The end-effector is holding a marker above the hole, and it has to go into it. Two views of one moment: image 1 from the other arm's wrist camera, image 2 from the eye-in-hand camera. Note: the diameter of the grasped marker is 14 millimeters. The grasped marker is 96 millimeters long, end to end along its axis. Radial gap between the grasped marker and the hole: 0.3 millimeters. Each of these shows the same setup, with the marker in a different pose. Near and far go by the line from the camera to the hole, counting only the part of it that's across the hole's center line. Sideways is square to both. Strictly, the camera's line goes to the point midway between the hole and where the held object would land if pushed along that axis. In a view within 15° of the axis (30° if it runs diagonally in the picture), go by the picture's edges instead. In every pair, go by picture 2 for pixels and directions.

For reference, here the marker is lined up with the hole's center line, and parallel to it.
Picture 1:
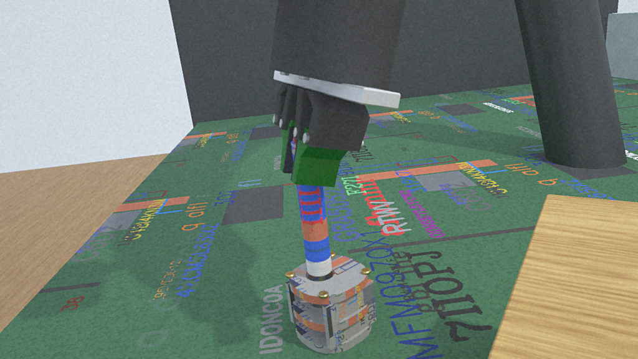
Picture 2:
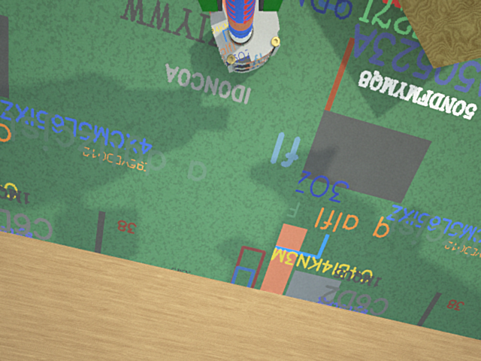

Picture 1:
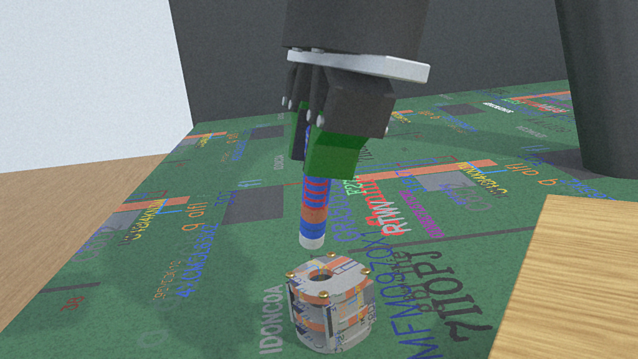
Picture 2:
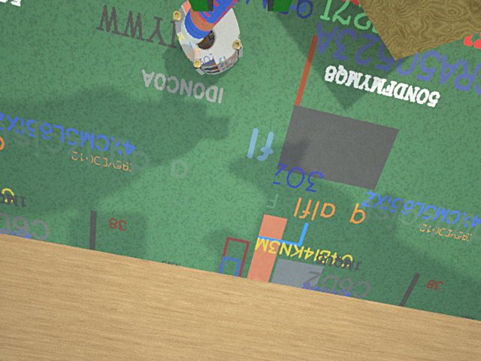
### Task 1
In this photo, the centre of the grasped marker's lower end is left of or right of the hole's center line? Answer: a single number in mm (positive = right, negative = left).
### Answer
-4

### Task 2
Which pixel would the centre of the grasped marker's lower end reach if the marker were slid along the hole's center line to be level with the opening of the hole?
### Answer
(198, 40)

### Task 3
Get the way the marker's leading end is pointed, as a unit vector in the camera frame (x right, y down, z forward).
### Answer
[-0.43, -0.22, 0.87]

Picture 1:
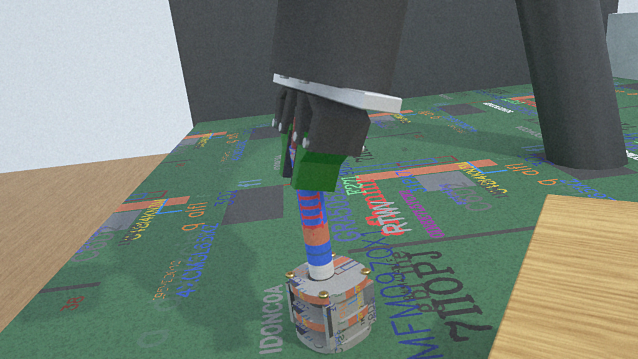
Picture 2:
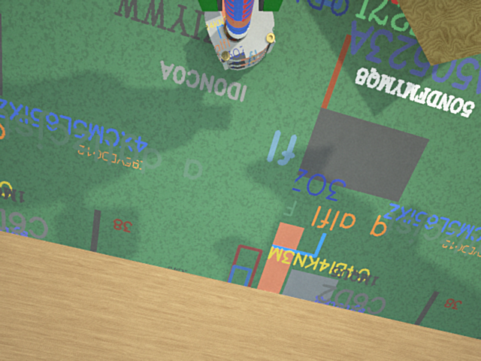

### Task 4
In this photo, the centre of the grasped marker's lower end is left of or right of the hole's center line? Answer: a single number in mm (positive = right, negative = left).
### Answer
2

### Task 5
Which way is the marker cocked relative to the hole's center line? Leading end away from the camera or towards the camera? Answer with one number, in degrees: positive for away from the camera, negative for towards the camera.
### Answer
2

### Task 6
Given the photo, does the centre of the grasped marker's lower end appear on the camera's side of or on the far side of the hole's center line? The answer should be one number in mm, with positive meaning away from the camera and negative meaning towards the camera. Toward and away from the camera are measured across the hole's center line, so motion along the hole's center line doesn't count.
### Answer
1

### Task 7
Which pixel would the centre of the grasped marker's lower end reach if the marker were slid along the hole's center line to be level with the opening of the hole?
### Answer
(237, 26)

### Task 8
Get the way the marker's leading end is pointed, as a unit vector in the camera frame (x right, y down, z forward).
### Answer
[-0.02, -0.32, 0.95]

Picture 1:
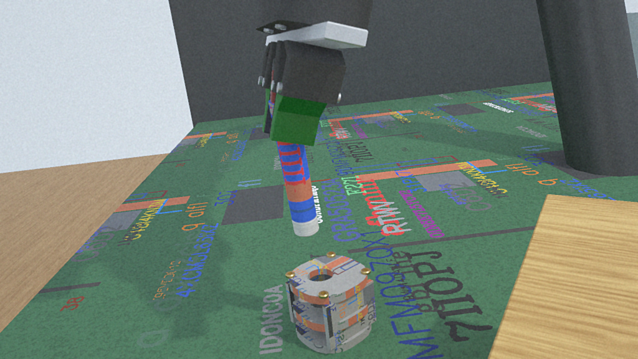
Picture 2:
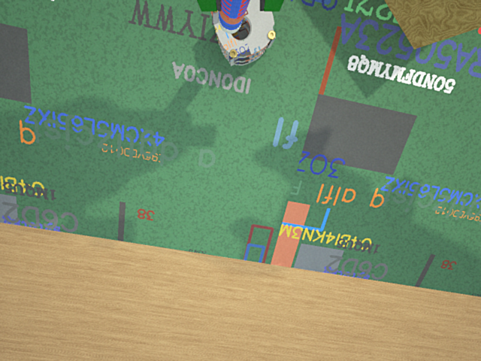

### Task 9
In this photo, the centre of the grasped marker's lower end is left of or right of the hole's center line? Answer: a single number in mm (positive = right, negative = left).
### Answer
-7

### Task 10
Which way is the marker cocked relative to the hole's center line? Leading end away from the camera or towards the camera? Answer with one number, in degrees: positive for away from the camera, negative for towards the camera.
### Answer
4

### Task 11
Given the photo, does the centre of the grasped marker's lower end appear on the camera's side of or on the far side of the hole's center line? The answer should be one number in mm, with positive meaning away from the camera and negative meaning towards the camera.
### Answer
-3

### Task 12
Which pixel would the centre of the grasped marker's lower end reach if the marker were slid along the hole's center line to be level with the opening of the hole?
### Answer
(230, 33)

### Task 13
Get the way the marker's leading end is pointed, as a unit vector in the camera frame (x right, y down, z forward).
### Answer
[-0.10, -0.36, 0.93]

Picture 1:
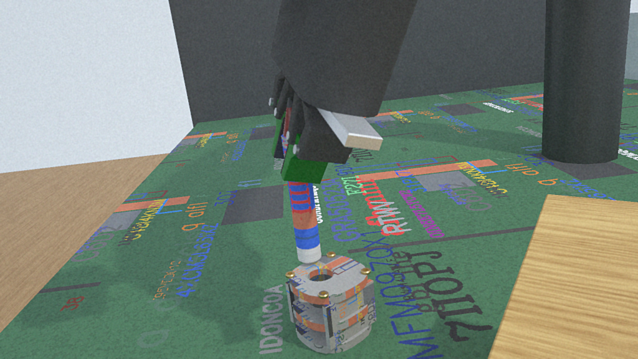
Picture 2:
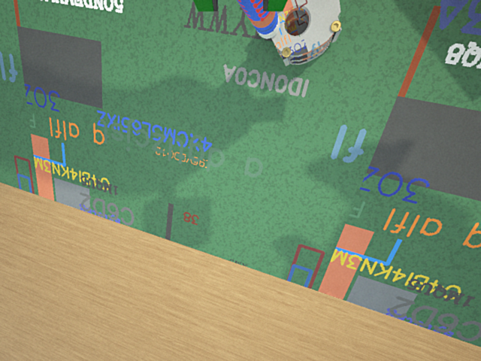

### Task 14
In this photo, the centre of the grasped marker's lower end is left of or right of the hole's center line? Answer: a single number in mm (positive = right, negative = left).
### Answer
-16

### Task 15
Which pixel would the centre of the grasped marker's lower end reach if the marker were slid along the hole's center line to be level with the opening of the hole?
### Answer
(268, 26)

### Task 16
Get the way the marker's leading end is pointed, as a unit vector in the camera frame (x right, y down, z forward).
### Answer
[0.26, -0.30, 0.92]

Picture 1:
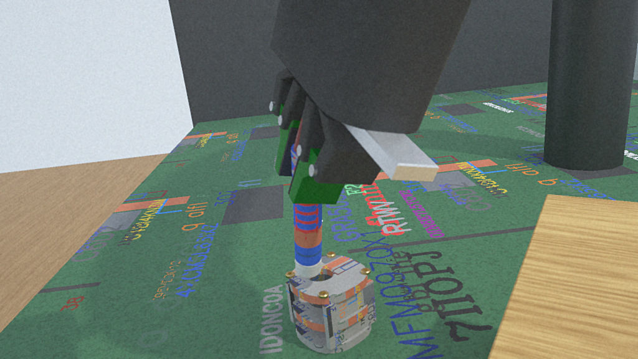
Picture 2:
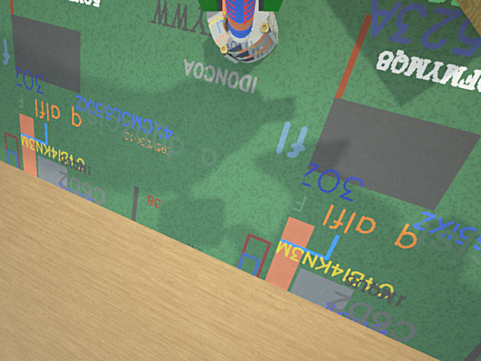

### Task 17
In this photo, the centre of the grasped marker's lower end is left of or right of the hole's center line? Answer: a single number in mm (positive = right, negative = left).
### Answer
9

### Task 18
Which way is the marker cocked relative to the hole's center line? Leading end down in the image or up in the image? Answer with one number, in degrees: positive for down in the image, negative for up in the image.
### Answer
0

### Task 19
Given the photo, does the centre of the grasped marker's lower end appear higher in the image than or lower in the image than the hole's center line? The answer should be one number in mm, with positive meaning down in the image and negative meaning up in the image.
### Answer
9

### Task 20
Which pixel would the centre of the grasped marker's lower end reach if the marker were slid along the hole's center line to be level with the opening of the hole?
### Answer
(245, 35)

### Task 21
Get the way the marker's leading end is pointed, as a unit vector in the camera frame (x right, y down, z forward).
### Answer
[0.00, -0.28, 0.96]
